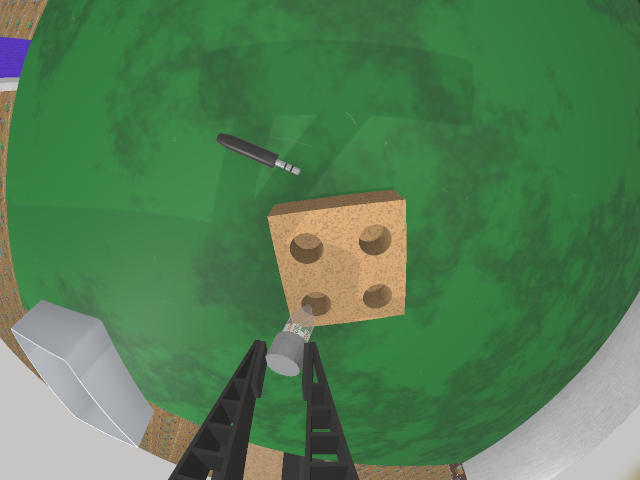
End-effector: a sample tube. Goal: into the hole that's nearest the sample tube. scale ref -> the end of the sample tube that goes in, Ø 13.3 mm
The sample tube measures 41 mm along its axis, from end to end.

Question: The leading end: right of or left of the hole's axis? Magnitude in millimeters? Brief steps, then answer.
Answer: Leading end at (308, 306), hole at (316, 304)
Gap along the axis ≈ 3.6 mm
Pushed straight in, it lands at (308, 303)
Its miss has a component of 7.7 px left
Scale that way ≈ 1.8 px/mm
Offset = 7.7 / 1.8 = 4.3 mm
Answer: 4.3 mm left
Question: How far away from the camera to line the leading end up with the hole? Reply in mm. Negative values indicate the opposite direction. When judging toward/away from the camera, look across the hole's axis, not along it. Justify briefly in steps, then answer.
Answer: Leading end at (308, 306), hole at (316, 304)
Gap along the axis ≈ 3.6 mm
Pushed straight in, it lands at (308, 303)
Its miss has a component of 1.1 px towards the camera
Scale that way ≈ 1.43 px/mm
Offset = 1.1 / 1.43 = 0.8 mm
Answer: 0.8
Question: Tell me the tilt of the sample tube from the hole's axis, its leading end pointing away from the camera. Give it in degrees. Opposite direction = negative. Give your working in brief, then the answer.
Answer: Leading end at (308, 306)
30 mm back along its center line: (289, 348)
If it were straight, that would be at (306, 346)
The difference has a component of 4.5 px away from the camera
At about 1.47 px/mm, that's 4.5 / 1.47 = 3.1 mm
Its rear end leans asin(3.1 / 30) = 6° that way, so its leading end points towards the camera
Answer: -6
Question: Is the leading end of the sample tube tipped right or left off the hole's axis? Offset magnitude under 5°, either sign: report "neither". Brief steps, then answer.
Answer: Leading end at (308, 306)
30 mm back along its center line: (289, 348)
If it were straight, that would be at (306, 346)
The difference has a component of 16.7 px left
At about 2.19 px/mm, that's 16.7 / 2.19 = 7.6 mm
Its rear end leans asin(7.6 / 30) = 15° that way, so its leading end points right
Answer: right
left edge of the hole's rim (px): (301, 303)
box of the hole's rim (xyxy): [301, 292, 331, 315]
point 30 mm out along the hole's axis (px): (315, 342)
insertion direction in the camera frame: [-0.01, -0.39, 0.92]
